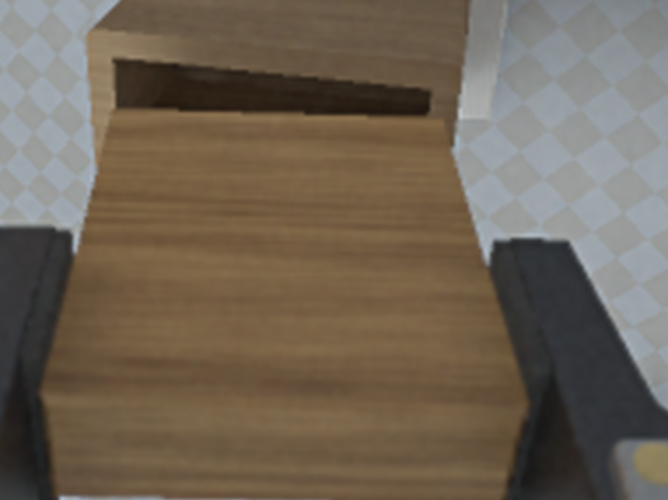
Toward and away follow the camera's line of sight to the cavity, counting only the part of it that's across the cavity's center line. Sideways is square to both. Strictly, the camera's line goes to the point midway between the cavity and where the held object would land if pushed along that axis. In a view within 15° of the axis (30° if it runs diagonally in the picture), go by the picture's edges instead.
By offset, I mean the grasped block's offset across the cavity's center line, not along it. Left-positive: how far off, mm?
-3 mm
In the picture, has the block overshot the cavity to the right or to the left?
It has overshot to the right.
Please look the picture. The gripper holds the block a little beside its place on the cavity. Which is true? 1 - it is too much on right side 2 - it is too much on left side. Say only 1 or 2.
1
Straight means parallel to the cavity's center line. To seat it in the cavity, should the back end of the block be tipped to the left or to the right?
left
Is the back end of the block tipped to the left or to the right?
right
